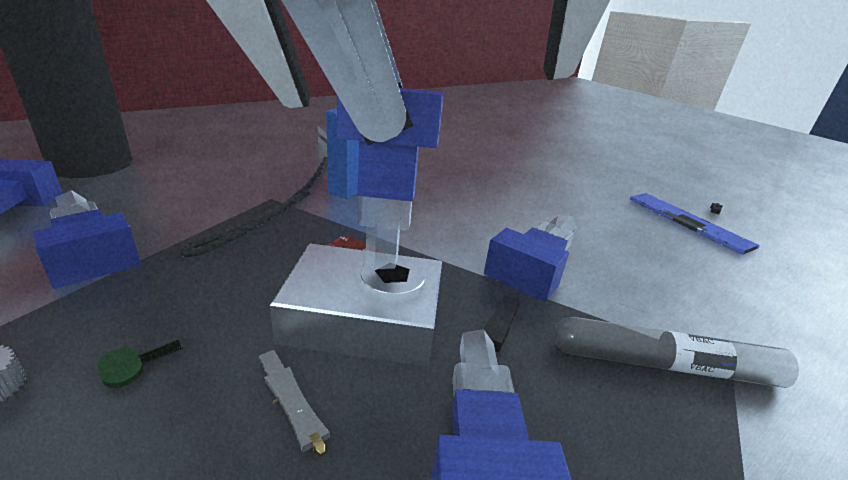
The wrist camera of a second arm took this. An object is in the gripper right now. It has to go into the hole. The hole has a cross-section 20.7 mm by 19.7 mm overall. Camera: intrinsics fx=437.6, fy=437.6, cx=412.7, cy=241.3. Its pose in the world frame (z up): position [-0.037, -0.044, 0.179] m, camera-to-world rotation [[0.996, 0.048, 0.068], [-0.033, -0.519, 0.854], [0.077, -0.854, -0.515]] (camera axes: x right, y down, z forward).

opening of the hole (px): (393, 273)
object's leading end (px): (382, 262)
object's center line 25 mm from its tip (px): (385, 220)
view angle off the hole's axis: 54.7°
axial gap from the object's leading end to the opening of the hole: 7 mm
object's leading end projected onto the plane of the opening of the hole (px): (381, 273)
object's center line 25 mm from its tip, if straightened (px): (384, 223)

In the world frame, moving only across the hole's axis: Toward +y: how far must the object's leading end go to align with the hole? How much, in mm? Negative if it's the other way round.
1

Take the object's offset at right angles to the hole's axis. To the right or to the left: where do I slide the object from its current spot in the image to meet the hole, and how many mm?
To the right, 6 mm

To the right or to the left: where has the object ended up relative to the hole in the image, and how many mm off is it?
To the left, 6 mm

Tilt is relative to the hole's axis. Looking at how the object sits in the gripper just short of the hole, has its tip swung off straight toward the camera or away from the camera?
Its tip has swung 9.3° toward the camera.

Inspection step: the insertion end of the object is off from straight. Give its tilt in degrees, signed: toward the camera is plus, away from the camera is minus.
9.3°

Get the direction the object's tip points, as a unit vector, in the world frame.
[-0.01, -0.16, -0.99]

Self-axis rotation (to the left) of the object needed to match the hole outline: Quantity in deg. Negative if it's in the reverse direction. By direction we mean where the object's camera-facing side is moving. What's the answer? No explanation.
1.2

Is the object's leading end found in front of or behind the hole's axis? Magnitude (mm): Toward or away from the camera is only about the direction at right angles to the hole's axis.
in front, 1 mm
